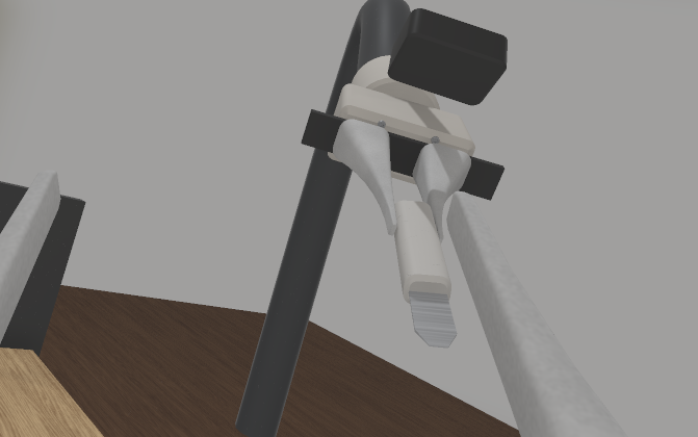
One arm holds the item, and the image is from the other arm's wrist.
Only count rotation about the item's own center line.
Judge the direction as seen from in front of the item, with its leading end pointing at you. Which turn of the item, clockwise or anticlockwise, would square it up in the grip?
clockwise
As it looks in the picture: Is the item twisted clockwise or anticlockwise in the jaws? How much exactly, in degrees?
anticlockwise, 13°
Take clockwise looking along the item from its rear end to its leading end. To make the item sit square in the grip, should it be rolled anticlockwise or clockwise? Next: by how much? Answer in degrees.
anticlockwise, 13°
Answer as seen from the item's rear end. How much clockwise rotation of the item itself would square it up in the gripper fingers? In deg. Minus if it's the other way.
-13
